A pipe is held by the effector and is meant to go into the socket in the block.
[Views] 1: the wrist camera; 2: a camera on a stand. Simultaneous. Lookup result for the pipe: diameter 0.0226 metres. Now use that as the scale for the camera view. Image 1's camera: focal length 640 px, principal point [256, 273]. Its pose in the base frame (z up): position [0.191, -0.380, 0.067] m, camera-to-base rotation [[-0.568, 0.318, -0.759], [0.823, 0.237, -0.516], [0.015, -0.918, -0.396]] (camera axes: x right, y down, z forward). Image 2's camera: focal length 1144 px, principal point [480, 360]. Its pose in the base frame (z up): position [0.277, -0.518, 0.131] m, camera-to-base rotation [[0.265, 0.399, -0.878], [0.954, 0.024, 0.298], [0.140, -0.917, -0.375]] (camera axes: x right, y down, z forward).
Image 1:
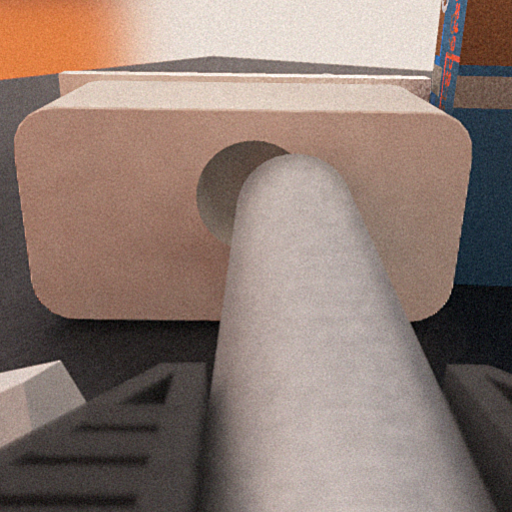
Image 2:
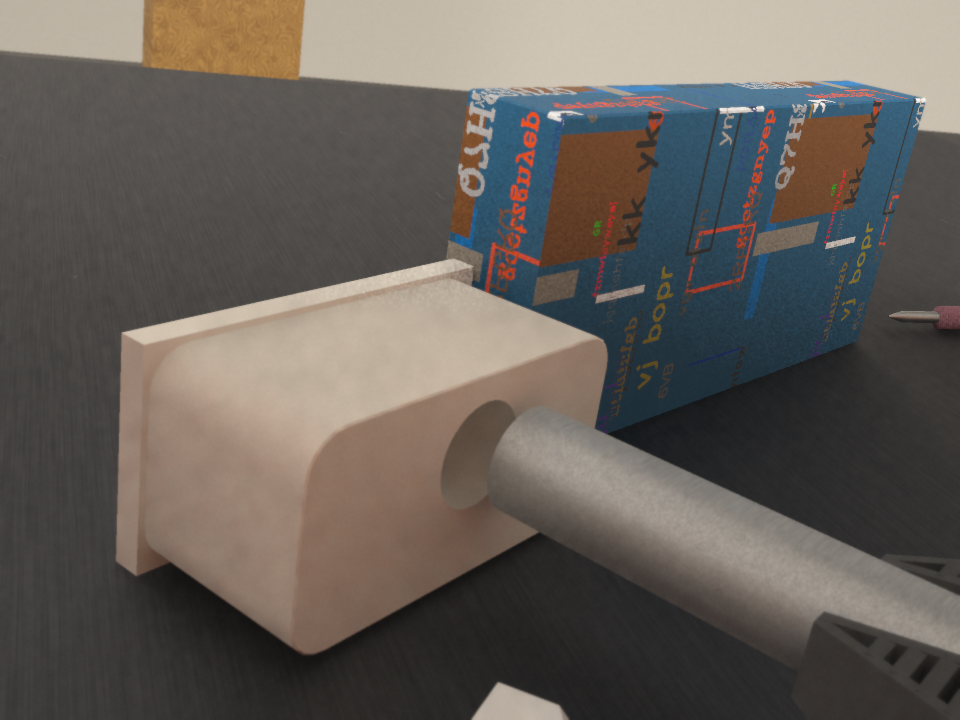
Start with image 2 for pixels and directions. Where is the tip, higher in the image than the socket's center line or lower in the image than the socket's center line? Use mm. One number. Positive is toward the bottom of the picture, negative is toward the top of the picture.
-3
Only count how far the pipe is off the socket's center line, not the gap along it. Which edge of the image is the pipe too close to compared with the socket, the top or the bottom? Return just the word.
top
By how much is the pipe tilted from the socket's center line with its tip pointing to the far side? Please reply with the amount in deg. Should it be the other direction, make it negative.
1.3
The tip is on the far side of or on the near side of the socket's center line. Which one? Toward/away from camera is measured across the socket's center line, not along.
far side
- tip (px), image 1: [294, 211]
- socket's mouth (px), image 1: [253, 197]
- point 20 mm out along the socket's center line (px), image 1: [254, 231]
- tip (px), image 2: [524, 458]
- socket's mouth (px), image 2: [479, 455]
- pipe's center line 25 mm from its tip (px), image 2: [627, 510]
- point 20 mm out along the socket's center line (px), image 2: [561, 496]
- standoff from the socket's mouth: 5 mm
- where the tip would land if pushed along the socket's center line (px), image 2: [503, 449]
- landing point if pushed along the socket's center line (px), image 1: [292, 203]
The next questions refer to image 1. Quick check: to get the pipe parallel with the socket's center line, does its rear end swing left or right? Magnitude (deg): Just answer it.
1.2° right
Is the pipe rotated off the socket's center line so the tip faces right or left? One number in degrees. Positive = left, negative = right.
-1.2
